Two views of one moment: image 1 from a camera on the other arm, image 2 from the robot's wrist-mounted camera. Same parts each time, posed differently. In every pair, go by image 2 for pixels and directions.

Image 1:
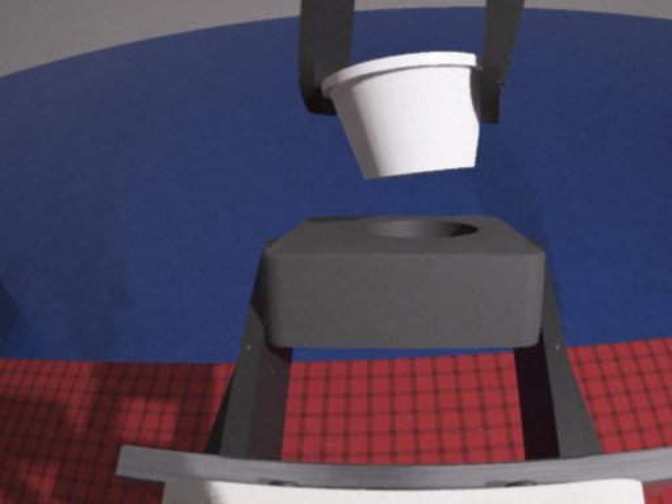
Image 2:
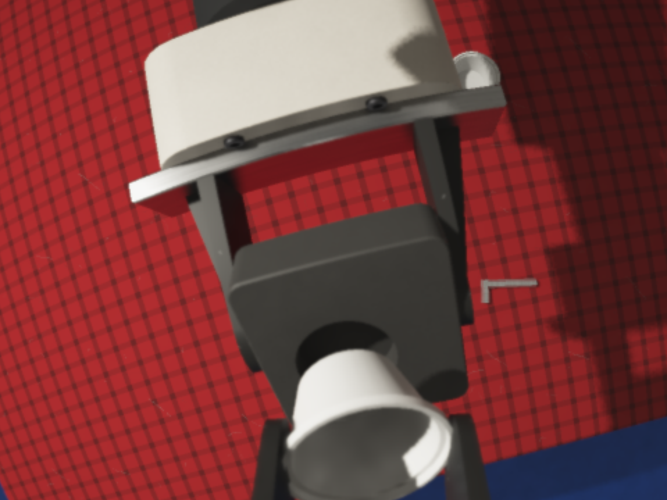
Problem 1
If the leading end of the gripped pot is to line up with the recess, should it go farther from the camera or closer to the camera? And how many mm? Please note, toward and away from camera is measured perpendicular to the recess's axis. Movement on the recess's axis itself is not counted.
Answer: 3.0 mm farther
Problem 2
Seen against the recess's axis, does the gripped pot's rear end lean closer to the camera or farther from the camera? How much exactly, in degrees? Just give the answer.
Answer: 2 degrees farther

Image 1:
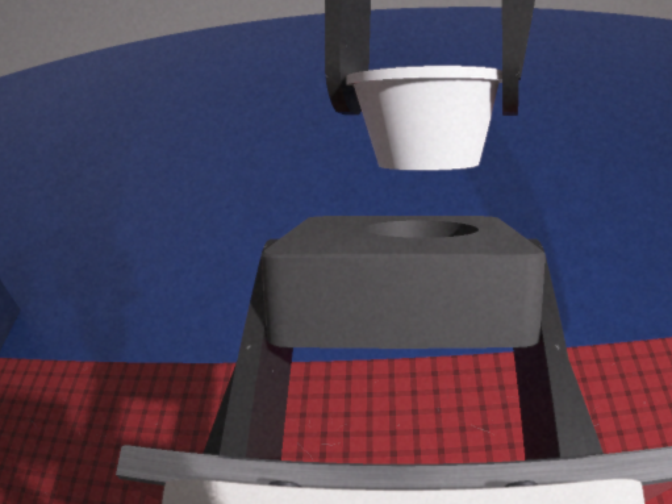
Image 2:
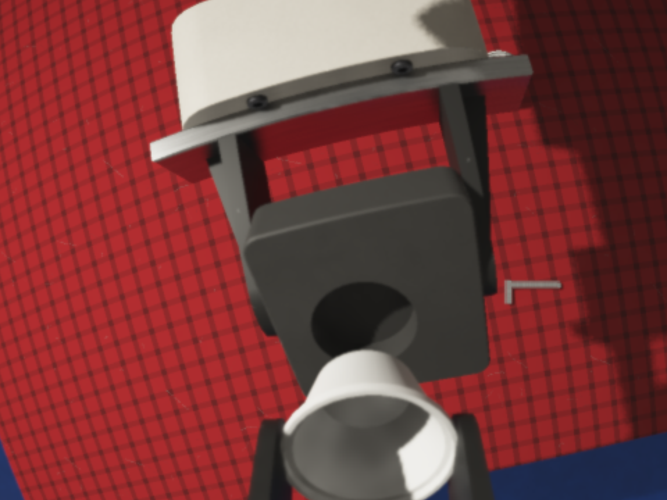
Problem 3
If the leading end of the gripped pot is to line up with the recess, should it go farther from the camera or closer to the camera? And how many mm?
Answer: 8.0 mm closer
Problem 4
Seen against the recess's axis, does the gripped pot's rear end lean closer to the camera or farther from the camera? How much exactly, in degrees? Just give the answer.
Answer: 4 degrees closer

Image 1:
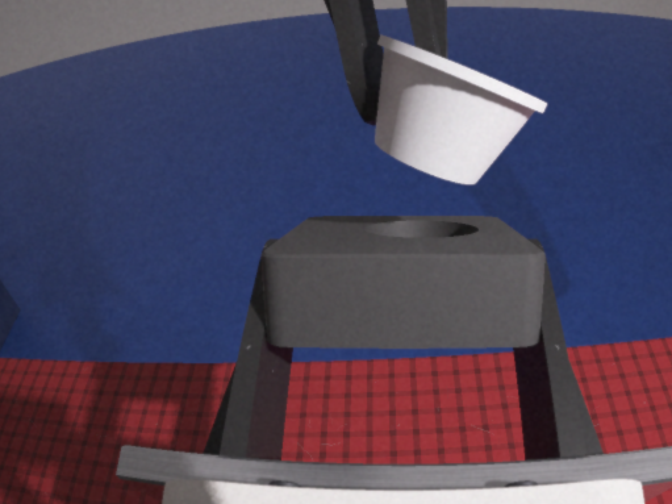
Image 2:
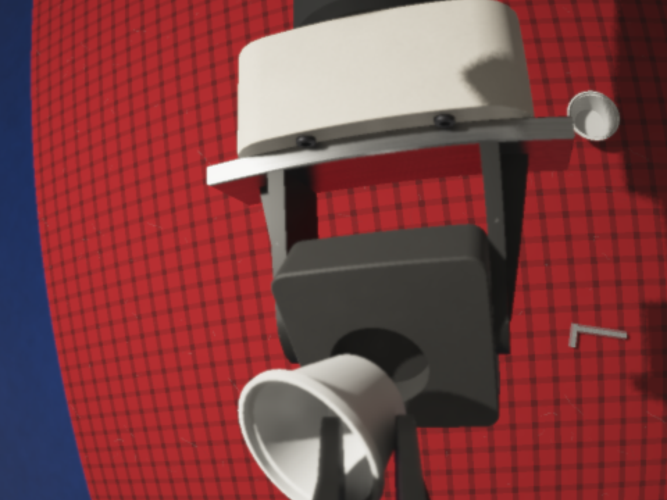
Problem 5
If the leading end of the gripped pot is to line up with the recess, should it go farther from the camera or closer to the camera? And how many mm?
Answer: 2.7 mm farther
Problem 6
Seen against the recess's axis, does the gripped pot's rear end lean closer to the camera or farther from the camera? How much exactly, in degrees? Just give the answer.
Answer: 2 degrees closer

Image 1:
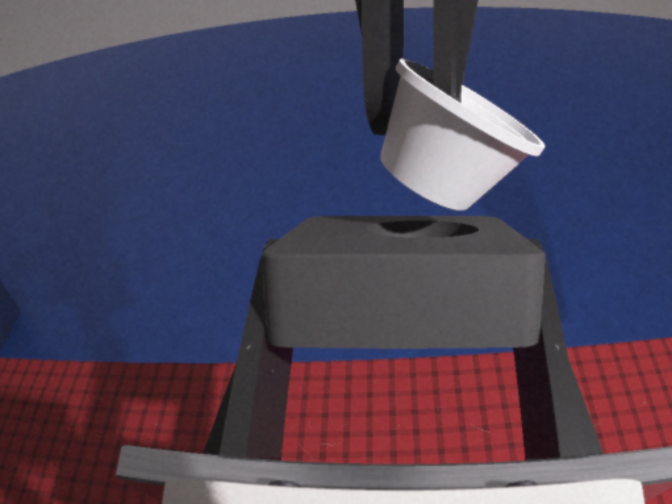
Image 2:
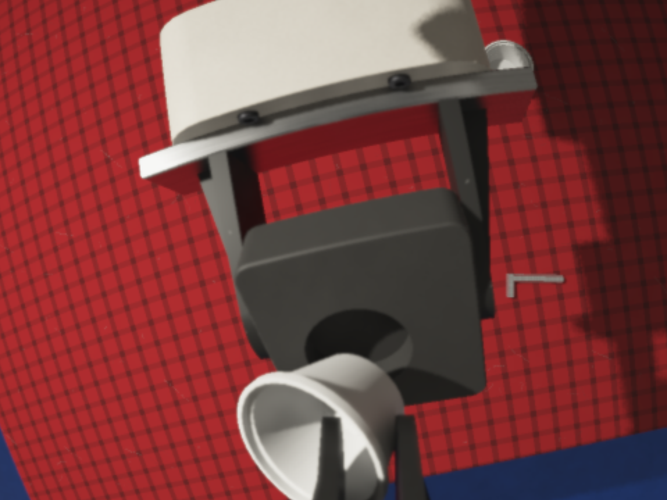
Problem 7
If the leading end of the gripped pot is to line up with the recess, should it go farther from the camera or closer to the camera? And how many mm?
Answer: 5.0 mm closer
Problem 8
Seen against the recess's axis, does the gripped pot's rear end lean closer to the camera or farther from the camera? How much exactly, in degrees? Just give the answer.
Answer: 9 degrees closer

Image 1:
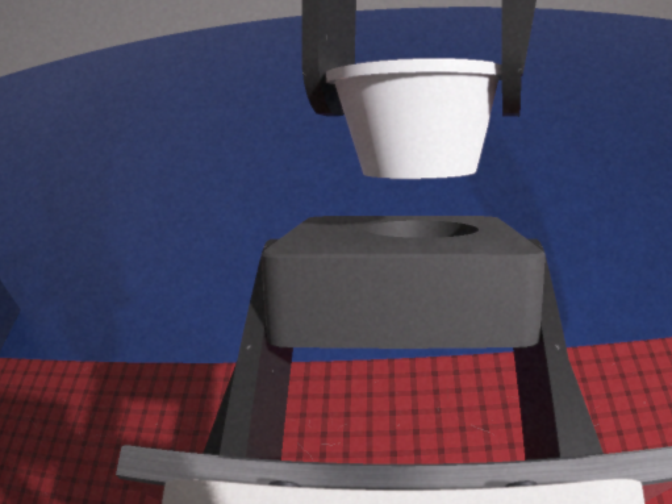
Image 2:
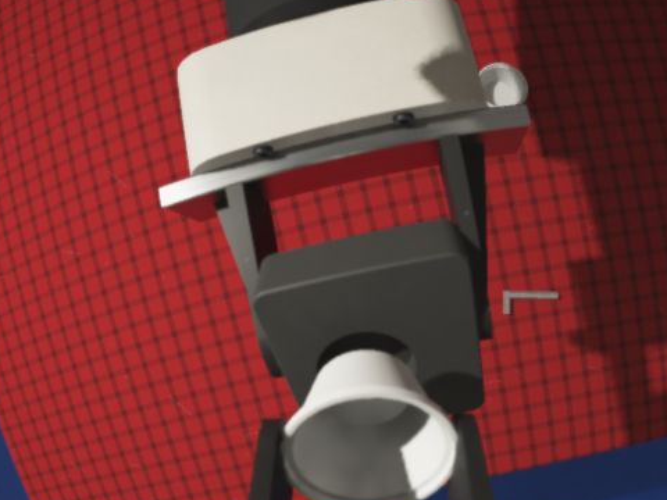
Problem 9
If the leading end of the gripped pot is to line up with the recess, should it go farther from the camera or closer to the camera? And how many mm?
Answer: 5.5 mm farther
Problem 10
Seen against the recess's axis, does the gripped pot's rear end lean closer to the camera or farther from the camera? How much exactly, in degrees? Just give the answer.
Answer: 4 degrees closer

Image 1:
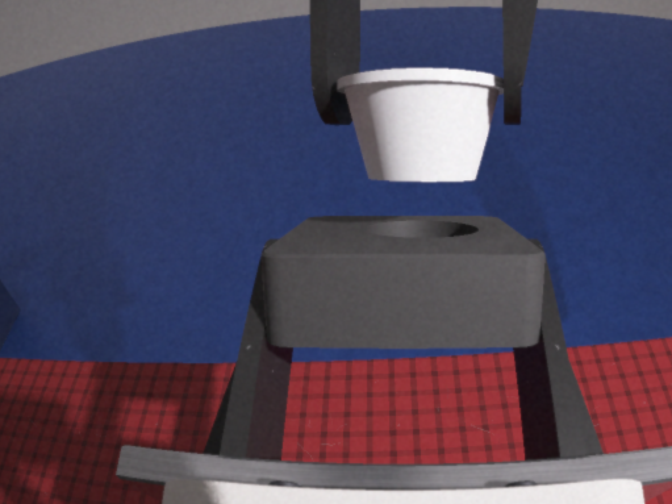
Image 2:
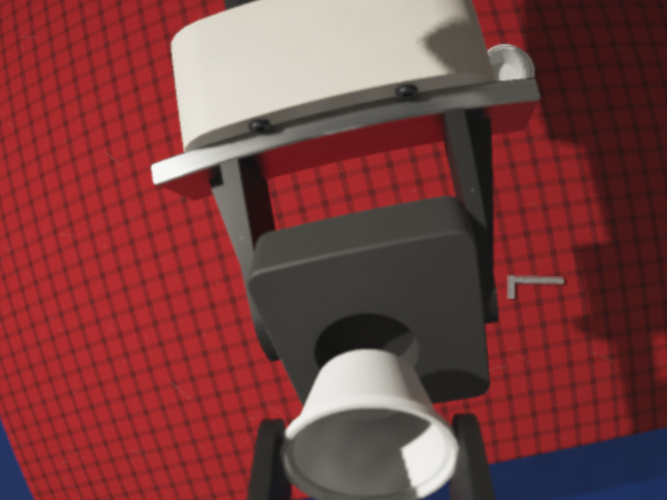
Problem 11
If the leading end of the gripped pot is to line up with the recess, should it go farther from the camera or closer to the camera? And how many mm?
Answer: 0.0 mm
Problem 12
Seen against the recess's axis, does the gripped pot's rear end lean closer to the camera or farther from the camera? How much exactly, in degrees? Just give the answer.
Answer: 0 degrees
